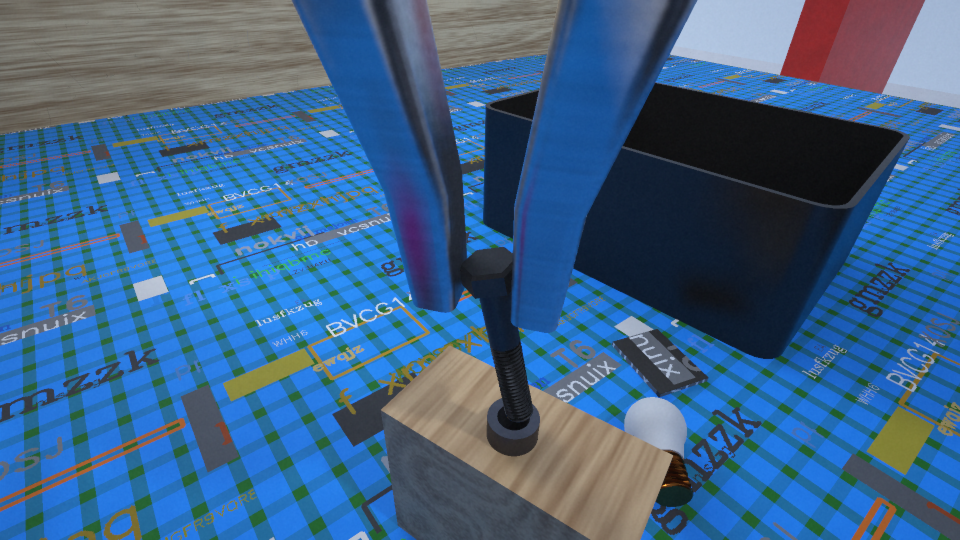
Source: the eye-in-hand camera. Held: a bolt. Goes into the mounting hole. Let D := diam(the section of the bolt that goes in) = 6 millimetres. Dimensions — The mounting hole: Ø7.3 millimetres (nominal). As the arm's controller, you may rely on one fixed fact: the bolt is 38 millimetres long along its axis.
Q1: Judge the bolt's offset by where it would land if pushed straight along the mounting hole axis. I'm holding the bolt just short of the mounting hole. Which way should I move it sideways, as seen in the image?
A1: Left.
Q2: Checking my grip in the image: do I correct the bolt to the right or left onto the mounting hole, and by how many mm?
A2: Left, 1.1 mm
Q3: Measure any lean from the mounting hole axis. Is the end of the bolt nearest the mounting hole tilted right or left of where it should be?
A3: right
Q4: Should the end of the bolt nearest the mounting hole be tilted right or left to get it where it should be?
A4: left
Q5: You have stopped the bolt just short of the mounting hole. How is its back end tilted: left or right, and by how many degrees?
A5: Left, 11°
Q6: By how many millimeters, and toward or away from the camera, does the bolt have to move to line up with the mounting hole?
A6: 3.7 mm away from the camera.
